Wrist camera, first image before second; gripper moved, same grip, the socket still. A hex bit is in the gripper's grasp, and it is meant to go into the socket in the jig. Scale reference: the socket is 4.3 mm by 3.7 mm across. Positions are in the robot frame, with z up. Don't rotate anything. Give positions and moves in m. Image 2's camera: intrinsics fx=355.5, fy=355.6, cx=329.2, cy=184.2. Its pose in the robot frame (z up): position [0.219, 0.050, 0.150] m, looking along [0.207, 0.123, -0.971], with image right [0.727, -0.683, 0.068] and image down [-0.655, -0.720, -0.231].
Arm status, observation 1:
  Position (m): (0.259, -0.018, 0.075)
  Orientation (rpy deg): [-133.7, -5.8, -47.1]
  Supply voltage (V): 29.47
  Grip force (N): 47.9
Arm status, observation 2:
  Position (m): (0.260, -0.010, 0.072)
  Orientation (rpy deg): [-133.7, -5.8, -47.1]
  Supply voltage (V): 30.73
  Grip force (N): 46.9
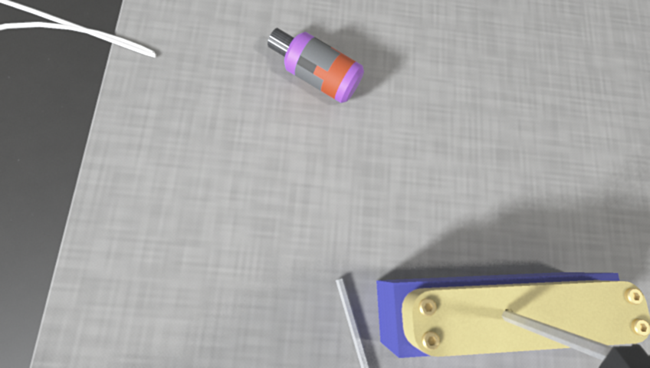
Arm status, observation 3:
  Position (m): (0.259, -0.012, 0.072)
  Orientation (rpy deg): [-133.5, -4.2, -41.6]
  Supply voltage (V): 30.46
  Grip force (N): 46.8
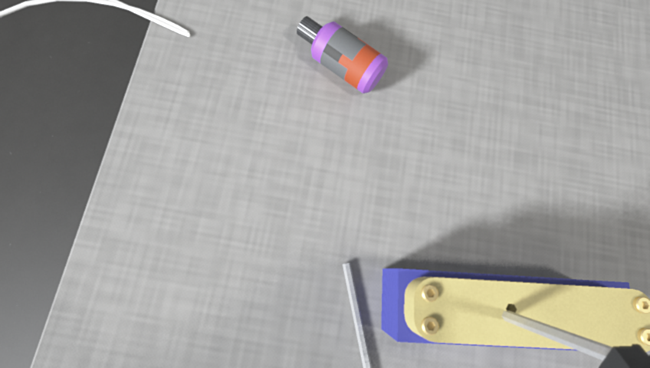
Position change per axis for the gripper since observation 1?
(0.000, 0.006, -0.003)

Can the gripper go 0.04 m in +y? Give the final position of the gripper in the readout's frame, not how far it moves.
(0.259, 0.028, 0.072)
